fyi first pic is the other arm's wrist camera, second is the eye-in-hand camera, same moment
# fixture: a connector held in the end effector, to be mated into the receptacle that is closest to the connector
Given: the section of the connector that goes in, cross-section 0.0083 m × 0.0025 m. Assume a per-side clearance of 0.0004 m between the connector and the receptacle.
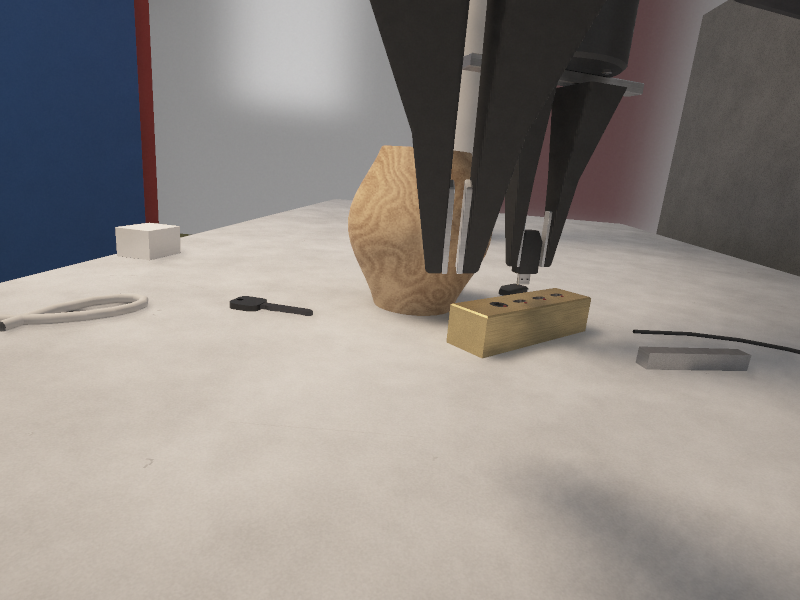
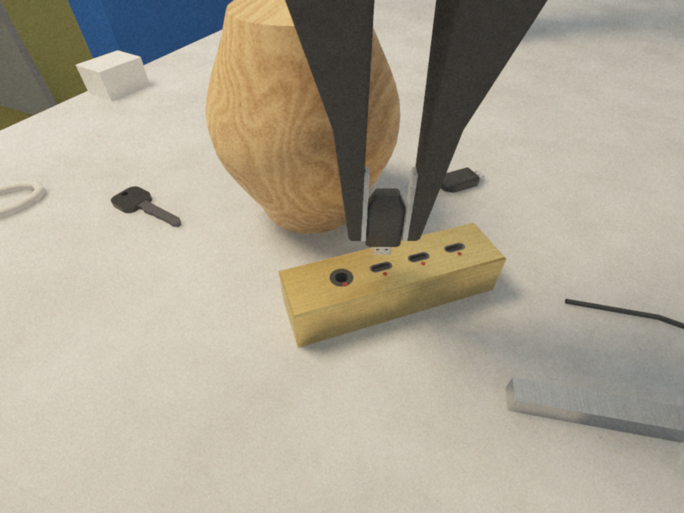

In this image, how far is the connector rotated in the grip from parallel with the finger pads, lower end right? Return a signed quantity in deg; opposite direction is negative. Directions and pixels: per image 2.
0.0
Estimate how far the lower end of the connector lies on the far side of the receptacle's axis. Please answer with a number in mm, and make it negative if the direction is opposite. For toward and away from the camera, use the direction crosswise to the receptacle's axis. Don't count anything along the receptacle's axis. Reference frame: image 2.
-2.0
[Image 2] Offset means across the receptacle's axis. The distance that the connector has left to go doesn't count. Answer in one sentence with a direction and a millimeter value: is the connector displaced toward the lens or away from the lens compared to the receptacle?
It is displaced 2.0 mm toward the lens.
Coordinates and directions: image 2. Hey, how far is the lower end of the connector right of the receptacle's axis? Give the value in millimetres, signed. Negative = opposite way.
-0.5
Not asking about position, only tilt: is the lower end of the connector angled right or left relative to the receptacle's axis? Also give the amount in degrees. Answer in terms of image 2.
0.0°
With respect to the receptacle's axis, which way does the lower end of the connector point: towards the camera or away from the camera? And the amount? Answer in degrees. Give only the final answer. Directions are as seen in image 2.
0.0°
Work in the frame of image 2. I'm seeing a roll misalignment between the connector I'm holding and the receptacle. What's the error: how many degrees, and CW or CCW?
19.3° CW
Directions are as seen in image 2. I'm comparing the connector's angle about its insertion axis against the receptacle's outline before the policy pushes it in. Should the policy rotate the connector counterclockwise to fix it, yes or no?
Yes.
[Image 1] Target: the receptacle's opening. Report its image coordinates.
(519, 301)
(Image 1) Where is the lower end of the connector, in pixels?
(522, 284)
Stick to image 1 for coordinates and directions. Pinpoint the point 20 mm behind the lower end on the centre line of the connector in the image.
(527, 250)
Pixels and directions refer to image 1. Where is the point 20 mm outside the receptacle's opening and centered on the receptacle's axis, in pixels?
(524, 268)
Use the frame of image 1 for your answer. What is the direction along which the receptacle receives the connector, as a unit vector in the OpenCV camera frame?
[-0.08, 0.96, 0.26]
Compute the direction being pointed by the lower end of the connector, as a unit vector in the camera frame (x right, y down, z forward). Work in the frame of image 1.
[-0.08, 0.96, 0.26]
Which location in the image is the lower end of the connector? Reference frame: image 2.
(381, 253)
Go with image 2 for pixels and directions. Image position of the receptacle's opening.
(381, 267)
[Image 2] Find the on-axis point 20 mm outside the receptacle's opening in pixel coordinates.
(384, 234)
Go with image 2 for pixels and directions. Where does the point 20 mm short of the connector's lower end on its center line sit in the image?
(384, 216)
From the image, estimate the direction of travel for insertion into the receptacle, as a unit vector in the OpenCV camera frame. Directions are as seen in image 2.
[0.00, 0.69, 0.72]
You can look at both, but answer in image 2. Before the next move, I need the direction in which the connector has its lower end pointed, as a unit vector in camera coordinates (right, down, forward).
[0.00, 0.69, 0.72]
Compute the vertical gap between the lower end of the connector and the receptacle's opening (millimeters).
10.8
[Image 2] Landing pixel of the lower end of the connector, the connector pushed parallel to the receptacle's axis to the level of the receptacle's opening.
(379, 270)
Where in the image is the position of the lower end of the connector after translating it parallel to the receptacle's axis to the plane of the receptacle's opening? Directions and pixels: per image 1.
(520, 302)
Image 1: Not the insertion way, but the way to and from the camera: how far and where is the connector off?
2.0 mm too close to the camera
